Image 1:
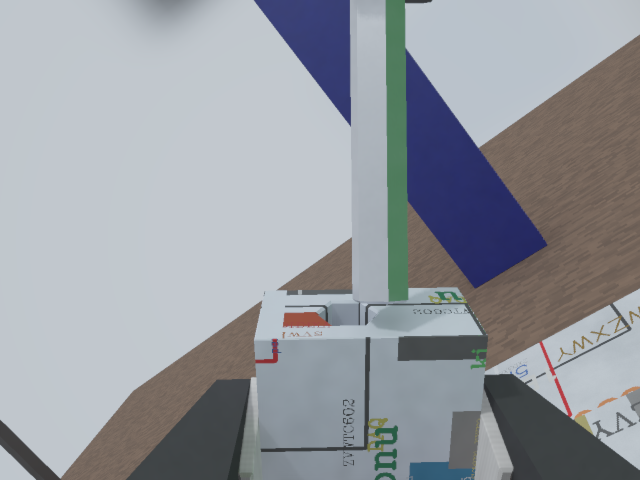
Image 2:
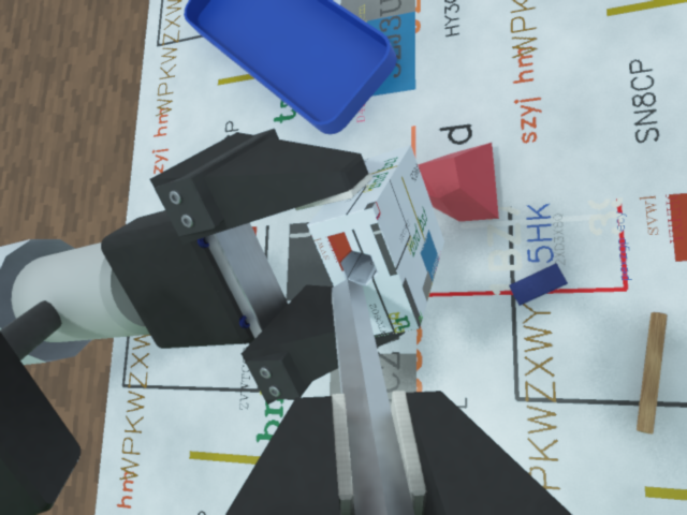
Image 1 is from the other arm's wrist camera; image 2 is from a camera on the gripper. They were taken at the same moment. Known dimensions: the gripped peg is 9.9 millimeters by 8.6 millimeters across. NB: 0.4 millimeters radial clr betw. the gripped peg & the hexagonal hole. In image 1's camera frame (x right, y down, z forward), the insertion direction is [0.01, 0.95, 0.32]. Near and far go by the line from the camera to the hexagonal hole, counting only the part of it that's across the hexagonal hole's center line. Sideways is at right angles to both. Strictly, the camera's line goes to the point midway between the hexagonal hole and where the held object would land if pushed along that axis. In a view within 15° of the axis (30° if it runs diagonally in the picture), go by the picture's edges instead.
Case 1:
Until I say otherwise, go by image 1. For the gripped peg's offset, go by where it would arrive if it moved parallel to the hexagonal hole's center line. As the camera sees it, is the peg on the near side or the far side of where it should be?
the near side

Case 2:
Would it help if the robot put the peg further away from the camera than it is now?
Yes

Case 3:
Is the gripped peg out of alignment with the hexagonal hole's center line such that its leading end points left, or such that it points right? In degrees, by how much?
Right, 1°

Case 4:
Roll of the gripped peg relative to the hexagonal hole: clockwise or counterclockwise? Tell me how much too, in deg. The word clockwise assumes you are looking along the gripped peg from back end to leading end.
Clockwise, 21°

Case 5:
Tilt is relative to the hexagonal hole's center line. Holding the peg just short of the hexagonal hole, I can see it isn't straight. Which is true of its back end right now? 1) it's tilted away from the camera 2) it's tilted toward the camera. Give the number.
1

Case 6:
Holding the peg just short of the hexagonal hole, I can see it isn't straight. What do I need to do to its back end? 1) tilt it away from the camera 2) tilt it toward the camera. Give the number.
2

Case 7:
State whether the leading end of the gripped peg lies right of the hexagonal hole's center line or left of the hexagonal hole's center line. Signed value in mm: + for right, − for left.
5.7

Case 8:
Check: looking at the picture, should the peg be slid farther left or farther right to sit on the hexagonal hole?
Farther left

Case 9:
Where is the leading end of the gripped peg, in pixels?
(379, 301)

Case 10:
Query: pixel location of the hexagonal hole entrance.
(347, 312)

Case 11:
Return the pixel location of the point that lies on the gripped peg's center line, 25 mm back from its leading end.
(378, 157)

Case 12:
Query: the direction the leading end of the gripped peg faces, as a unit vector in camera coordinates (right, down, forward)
[0.01, 1.00, -0.03]

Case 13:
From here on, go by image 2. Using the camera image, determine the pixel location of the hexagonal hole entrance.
(358, 268)

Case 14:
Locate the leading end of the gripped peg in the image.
(347, 294)

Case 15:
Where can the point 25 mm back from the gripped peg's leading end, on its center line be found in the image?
(354, 337)

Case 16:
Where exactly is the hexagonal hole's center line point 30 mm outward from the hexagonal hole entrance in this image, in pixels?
(326, 326)

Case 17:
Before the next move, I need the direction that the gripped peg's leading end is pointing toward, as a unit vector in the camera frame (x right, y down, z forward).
[-0.06, -0.35, 0.93]

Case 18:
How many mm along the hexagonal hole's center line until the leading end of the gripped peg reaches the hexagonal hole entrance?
4.1 mm

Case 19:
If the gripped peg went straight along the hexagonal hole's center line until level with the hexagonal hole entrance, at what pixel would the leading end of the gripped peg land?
(351, 287)

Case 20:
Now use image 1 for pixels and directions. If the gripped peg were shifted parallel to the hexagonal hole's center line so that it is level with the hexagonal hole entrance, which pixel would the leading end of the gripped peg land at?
(379, 323)
